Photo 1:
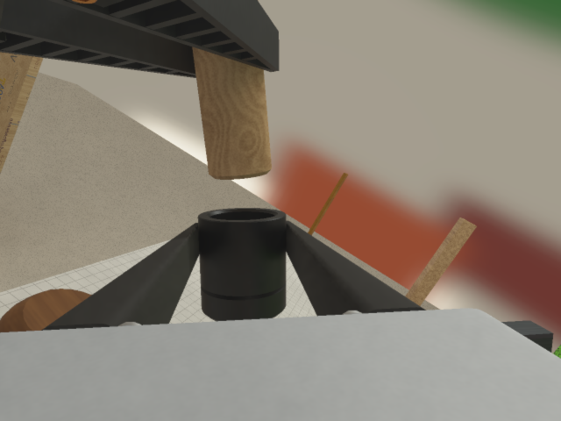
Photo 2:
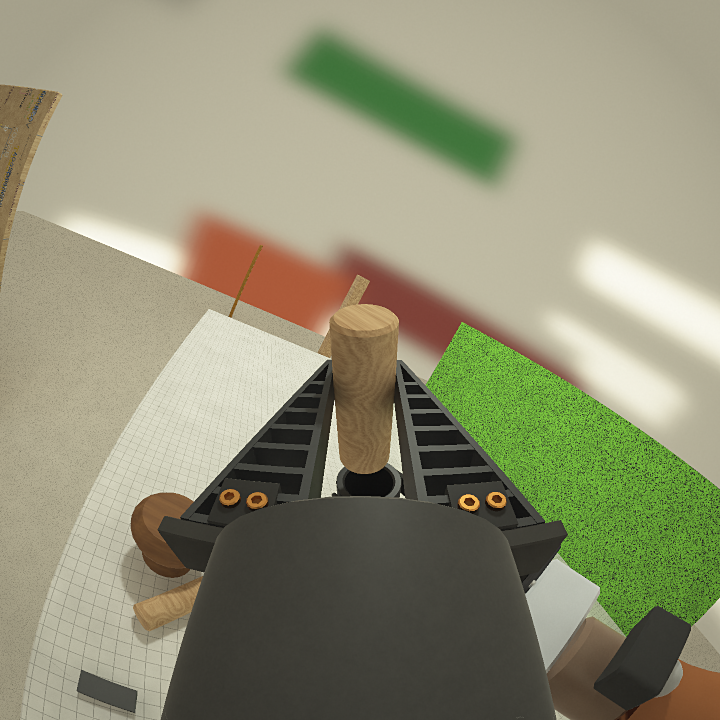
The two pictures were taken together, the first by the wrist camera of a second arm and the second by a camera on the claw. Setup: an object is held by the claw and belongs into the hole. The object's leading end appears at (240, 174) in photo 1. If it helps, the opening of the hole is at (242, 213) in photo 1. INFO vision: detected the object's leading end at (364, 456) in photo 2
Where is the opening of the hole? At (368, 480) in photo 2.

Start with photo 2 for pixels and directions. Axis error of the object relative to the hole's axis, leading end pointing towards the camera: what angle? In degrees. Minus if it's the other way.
-7

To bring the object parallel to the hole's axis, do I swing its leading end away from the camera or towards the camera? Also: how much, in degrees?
7° towards

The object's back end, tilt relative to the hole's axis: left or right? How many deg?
0°
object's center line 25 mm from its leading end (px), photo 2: (364, 427)

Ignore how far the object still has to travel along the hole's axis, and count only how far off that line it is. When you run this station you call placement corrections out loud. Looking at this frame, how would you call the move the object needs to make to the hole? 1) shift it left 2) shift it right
2
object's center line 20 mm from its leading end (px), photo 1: (236, 131)
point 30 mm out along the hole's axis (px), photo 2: (369, 445)
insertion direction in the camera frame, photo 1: [0.00, 0.99, 0.15]
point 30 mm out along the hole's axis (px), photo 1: (241, 149)
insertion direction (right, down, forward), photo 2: [0.00, 0.90, 0.44]
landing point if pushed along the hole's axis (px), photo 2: (364, 476)

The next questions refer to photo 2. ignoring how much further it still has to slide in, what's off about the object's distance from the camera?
it's too far
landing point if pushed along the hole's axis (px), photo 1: (241, 212)

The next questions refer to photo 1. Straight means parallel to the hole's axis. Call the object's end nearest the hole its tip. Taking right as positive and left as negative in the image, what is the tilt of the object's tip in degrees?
5°

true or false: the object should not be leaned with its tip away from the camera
true

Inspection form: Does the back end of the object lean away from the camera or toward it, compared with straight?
The back end leans 6° toward the camera.
